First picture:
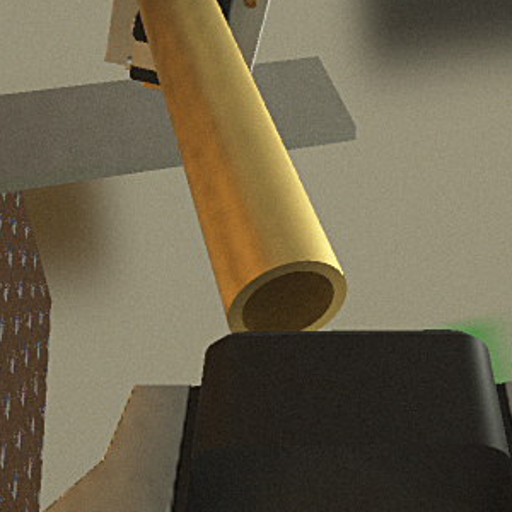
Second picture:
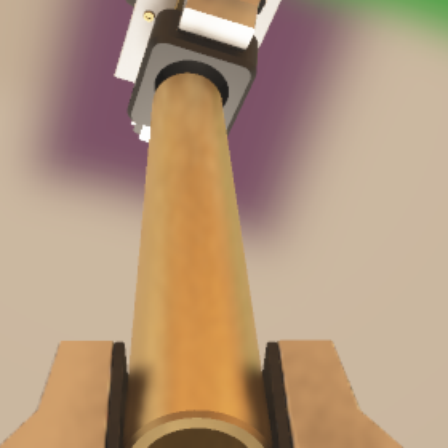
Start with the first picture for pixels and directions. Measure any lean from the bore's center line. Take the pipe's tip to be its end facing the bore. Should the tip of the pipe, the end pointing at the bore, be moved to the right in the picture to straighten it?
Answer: No
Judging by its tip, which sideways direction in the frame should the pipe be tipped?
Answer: Left
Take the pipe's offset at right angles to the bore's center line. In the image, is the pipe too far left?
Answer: Yes
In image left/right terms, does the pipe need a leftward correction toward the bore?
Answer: No
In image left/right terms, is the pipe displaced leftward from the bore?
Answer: Yes
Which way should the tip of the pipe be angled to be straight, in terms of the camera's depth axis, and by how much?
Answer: Away from the camera, 3°
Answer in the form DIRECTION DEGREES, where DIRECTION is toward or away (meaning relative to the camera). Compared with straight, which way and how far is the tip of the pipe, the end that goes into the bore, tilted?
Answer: toward 3
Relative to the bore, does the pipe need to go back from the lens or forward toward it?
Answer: Back from the lens, 1.1 mm.
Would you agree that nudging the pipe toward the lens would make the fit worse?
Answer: Yes
